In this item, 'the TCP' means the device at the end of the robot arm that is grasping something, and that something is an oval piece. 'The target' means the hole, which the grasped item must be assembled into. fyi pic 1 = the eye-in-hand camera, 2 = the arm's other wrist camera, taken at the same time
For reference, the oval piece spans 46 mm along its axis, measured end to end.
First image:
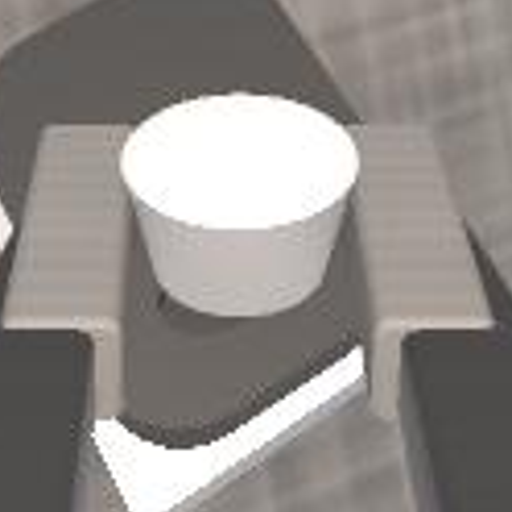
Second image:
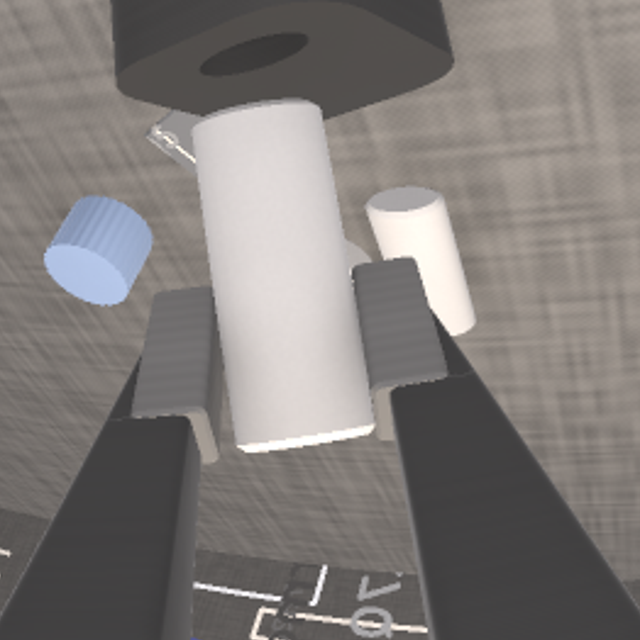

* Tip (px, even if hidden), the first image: (239, 267)
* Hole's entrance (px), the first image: (230, 273)
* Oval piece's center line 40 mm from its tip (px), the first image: (239, 174)
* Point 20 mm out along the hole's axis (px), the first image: (234, 229)
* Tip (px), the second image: (254, 112)
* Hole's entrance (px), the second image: (253, 55)
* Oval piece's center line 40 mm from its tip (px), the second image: (301, 402)
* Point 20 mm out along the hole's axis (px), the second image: (271, 190)
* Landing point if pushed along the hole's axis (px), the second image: (246, 53)
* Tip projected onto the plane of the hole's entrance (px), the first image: (237, 285)

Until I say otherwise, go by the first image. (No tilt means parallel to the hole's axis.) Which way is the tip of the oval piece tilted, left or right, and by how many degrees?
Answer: Right, 2 degrees

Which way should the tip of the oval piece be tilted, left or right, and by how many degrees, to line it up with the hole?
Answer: Left, 2 degrees

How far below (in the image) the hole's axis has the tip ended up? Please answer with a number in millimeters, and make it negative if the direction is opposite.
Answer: 1

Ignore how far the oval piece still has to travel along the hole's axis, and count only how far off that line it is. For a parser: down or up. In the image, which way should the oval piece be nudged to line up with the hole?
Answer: up

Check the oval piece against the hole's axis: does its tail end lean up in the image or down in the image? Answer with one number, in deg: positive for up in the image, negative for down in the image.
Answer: -2

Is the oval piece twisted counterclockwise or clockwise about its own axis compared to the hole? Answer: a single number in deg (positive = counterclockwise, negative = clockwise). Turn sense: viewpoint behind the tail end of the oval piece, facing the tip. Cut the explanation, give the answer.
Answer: -31

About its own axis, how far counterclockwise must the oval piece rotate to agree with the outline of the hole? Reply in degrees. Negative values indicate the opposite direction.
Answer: 31
